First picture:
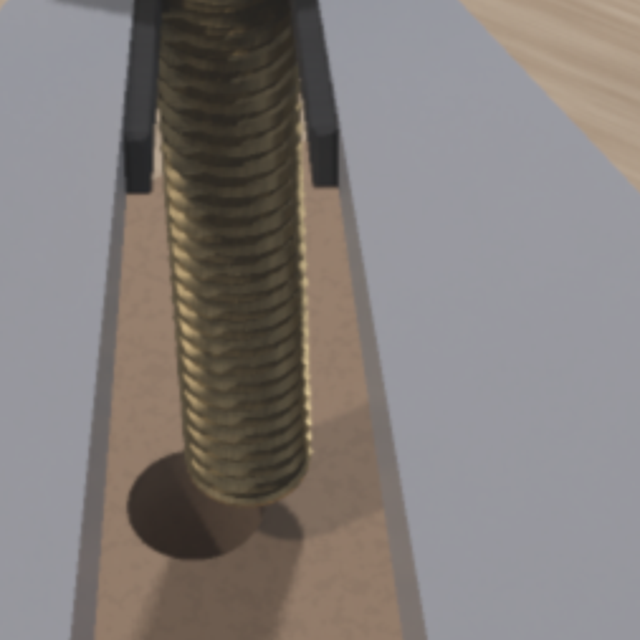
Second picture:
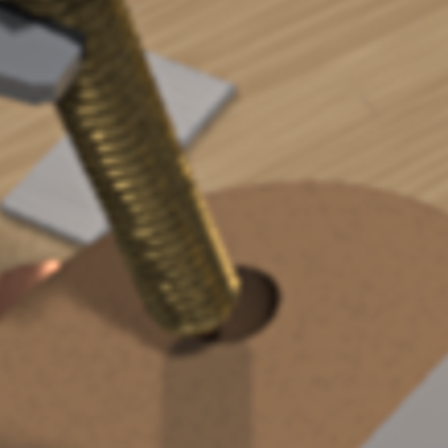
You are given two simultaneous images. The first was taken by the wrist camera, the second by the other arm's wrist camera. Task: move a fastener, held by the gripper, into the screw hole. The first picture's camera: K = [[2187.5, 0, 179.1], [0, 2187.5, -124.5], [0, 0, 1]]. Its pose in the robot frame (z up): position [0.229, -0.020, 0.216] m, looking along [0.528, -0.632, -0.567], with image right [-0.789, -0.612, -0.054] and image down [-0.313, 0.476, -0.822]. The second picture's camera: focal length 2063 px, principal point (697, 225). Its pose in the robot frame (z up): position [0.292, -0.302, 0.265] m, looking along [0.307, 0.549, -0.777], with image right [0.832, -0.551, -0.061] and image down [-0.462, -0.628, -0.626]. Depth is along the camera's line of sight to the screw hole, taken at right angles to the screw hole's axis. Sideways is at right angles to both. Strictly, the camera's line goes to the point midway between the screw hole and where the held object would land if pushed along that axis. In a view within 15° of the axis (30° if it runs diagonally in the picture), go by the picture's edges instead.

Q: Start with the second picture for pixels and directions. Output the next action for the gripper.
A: Shift the fastener 4.4 mm right and 3.1 mm to the far side. Then push it straight in.
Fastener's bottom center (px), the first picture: (248, 460)
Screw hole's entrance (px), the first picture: (195, 503)
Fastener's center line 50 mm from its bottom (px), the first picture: (225, 41)
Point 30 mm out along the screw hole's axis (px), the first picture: (178, 277)
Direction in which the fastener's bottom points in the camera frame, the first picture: [0.05, 0.82, 0.57]
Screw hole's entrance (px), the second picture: (231, 304)
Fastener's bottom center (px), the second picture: (193, 301)
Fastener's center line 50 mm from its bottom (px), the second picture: (79, 33)
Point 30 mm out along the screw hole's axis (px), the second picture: (173, 158)
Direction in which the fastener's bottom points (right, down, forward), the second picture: [0.06, 0.63, 0.78]
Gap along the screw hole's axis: 7.1 mm
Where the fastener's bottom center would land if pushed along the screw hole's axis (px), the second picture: (207, 333)
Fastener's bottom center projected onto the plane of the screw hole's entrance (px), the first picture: (250, 510)
